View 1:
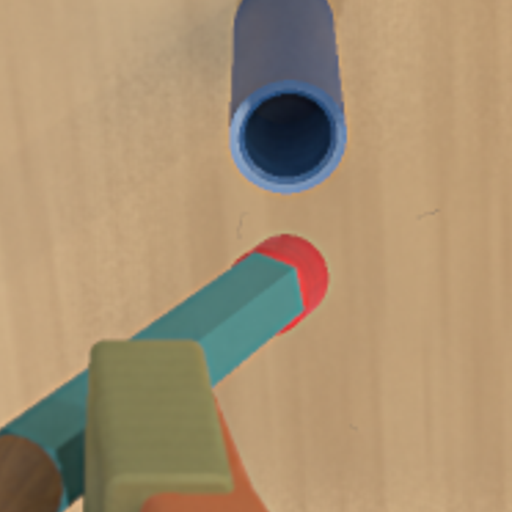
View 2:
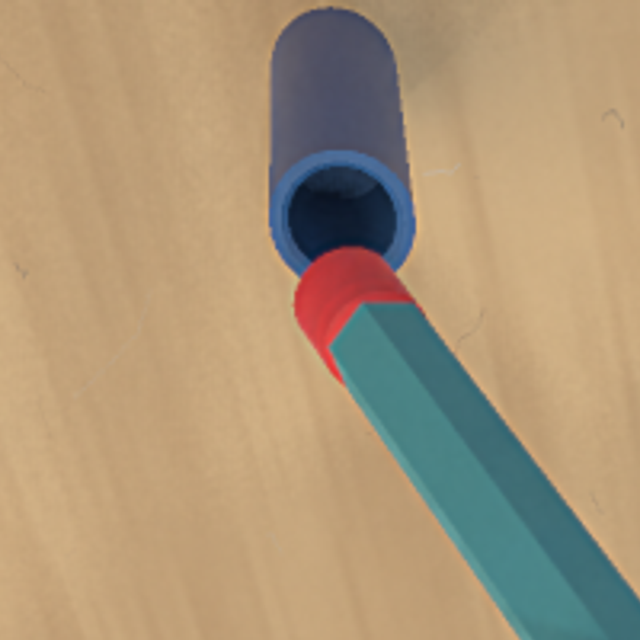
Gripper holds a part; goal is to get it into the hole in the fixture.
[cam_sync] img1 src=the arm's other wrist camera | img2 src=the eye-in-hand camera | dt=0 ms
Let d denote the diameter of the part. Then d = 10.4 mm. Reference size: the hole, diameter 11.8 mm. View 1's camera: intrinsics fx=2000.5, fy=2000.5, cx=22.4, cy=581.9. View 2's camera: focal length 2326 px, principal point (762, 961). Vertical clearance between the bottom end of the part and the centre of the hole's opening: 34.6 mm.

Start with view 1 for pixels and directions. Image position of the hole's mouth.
(287, 137)
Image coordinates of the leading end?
(289, 275)
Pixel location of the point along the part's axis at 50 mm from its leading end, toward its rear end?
(146, 384)
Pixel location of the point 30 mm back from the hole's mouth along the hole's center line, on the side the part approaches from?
(291, 217)
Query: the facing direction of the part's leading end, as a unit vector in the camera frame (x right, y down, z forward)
[0.40, -0.35, 0.85]
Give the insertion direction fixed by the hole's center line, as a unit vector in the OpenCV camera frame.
[0.10, -0.52, 0.85]
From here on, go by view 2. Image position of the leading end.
(342, 293)
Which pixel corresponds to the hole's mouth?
(342, 222)
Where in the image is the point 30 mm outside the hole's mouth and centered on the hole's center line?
(348, 331)
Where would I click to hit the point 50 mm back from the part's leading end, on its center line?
(550, 580)
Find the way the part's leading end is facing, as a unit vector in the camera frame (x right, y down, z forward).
[-0.45, -0.65, 0.61]
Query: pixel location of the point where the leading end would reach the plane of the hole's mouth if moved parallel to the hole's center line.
(335, 170)
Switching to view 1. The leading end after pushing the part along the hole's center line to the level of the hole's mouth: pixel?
(285, 178)
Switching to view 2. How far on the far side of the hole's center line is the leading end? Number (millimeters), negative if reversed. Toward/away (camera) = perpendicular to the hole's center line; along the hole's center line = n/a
-5.7
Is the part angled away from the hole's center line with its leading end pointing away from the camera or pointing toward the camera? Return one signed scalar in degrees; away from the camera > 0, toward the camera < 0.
-7
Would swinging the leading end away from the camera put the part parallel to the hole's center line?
yes
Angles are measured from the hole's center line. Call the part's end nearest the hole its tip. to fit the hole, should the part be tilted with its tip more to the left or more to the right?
right
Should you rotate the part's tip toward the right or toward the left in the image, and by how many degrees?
Toward the right, 18°
